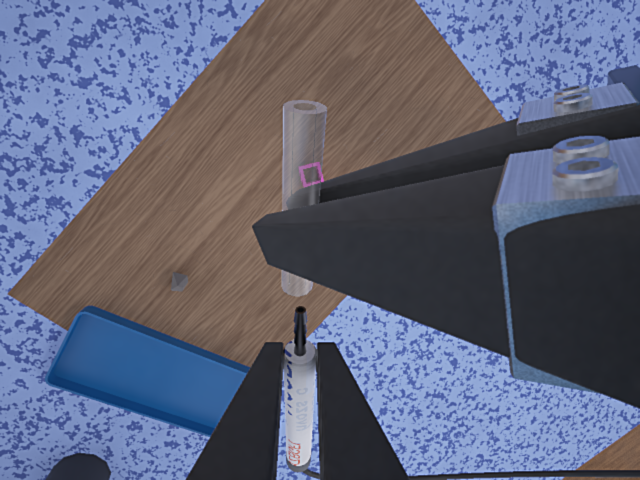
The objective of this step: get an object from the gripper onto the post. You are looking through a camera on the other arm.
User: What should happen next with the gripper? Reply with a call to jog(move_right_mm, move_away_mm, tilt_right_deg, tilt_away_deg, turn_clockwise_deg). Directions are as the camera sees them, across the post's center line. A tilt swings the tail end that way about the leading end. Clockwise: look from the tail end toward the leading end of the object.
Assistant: jog(1.2, 1.4, -2, 2, 0)
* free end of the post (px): (300, 309)
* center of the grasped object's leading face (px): (296, 285)
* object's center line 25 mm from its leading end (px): (300, 214)
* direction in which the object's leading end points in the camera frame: [-0.07, 0.79, 0.61]
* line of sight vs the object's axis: 45°
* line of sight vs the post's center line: 43°
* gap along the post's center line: 11.7 mm
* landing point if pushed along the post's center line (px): (296, 313)
